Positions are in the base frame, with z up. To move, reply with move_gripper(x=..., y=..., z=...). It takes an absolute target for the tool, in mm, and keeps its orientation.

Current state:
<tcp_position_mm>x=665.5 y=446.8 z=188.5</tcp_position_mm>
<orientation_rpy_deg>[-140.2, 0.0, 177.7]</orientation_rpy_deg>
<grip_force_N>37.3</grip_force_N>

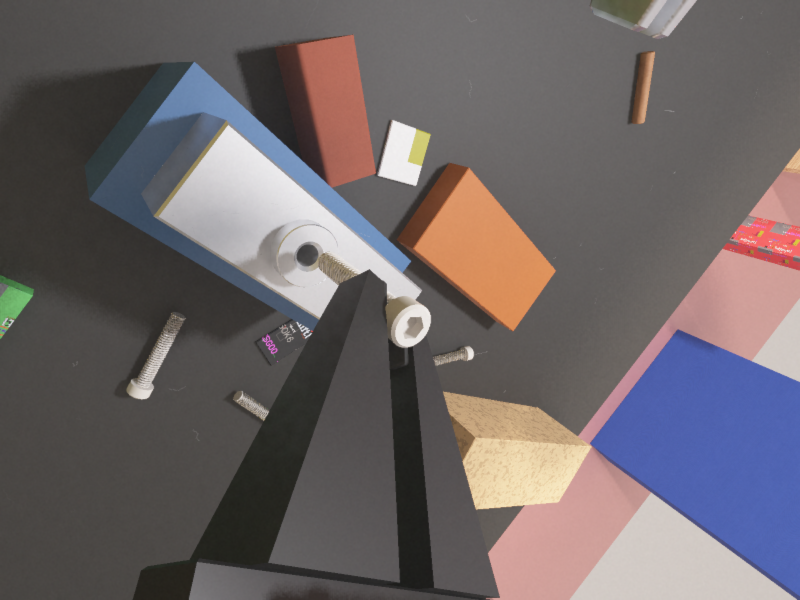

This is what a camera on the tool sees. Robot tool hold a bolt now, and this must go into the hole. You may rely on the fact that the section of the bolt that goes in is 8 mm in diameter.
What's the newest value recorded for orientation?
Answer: [-140.2, 0.0, 177.7]
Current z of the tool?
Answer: 188.5 mm
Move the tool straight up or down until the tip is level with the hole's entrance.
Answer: move_gripper(x=665.5, y=446.8, z=176.2)
